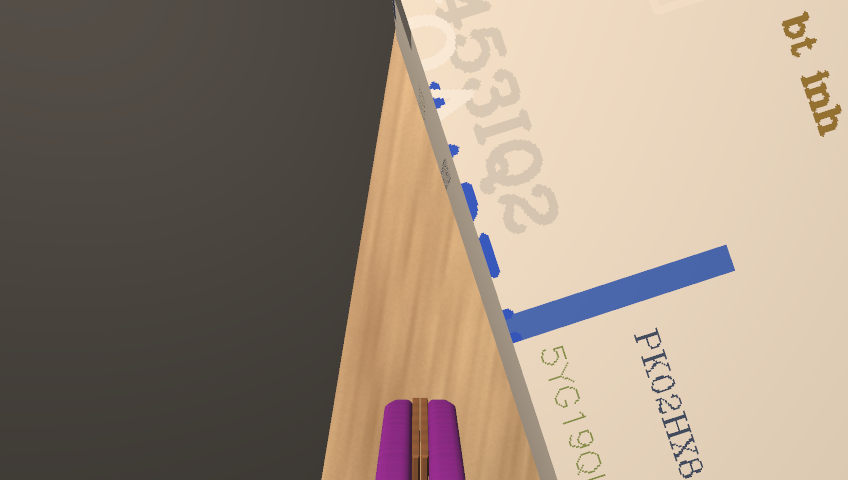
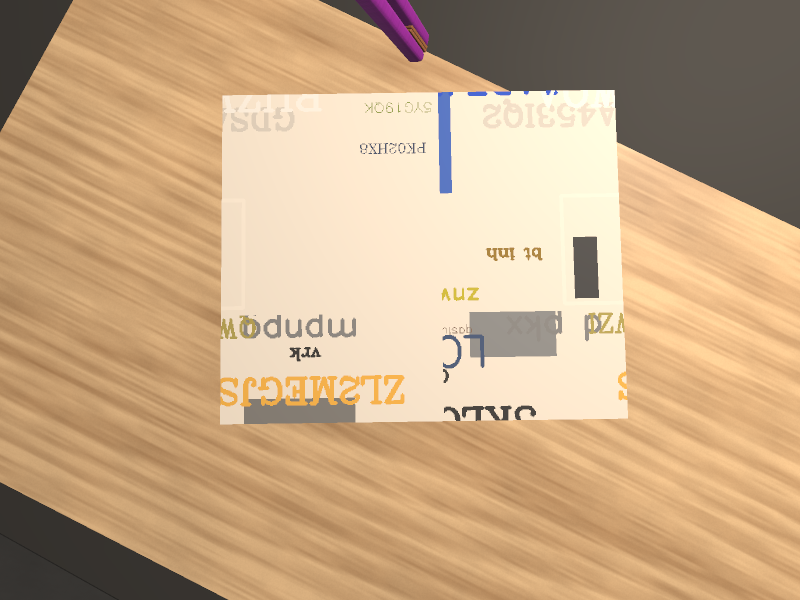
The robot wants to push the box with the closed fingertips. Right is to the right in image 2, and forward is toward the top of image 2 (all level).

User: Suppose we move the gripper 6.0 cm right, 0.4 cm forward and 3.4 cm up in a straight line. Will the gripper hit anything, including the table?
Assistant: No.
